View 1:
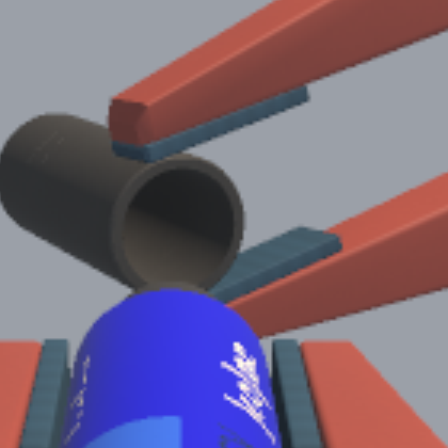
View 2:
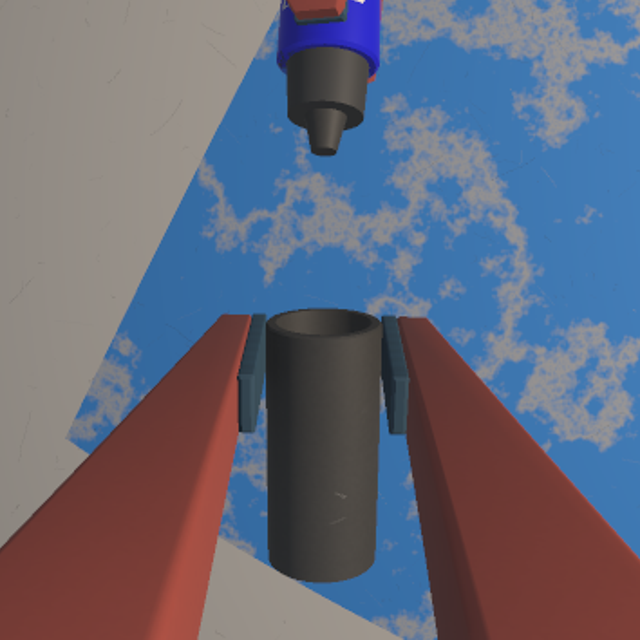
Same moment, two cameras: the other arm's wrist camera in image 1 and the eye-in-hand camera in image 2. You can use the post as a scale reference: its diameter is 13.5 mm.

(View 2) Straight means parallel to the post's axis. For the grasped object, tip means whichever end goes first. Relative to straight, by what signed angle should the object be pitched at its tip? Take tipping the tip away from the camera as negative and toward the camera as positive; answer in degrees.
-25.4°

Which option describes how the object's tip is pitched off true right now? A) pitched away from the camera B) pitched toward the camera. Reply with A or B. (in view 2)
B

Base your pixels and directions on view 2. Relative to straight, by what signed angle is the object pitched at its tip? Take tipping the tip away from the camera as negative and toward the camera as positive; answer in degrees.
+25.4°

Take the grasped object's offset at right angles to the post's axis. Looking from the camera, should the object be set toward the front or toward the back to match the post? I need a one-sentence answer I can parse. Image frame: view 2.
It should be set toward the back.

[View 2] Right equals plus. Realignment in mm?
-1.2 mm

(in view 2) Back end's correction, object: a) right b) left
b
